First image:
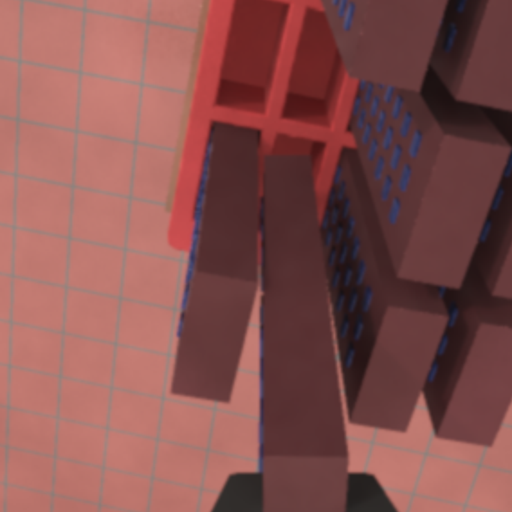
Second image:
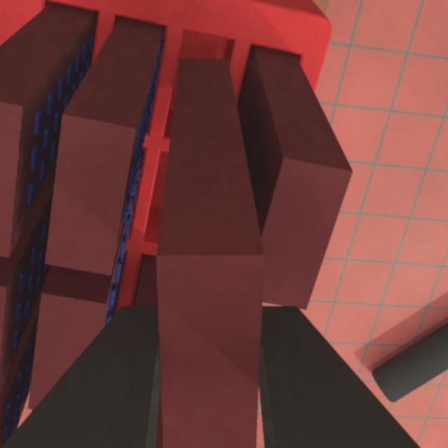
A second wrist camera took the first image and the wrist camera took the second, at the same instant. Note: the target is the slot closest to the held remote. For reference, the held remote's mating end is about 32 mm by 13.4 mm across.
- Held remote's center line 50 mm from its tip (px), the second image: (205, 178)
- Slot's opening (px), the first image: (290, 188)
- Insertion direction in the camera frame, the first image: [0.00, -0.42, 0.91]
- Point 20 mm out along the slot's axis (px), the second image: (197, 111)
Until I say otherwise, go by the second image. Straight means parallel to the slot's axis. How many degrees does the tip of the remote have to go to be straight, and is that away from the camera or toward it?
2°, toward the camera
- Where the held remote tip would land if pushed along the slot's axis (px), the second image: (204, 97)
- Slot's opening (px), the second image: (198, 90)
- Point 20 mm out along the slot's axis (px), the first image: (292, 217)
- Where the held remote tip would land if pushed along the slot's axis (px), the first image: (284, 182)
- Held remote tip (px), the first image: (286, 204)
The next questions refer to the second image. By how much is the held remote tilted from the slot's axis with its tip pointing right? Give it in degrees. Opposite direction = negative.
0
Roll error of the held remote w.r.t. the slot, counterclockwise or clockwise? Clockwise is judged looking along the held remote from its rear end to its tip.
Counterclockwise
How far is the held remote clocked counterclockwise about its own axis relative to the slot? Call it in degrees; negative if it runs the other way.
+12
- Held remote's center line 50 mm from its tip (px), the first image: (291, 300)
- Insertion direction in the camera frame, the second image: [0.00, -0.46, 0.89]
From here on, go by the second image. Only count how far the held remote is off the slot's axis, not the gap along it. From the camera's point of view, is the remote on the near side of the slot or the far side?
The far side.
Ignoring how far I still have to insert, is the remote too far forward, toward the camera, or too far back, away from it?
It's too far back.
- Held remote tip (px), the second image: (204, 114)
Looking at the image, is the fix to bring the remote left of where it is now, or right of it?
The fix is to bring it left.
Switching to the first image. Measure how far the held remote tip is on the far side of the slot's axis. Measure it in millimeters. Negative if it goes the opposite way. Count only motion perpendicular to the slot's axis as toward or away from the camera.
-2.4
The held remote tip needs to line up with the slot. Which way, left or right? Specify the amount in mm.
Right, 1.7 mm
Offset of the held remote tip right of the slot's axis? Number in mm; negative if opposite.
-1.7
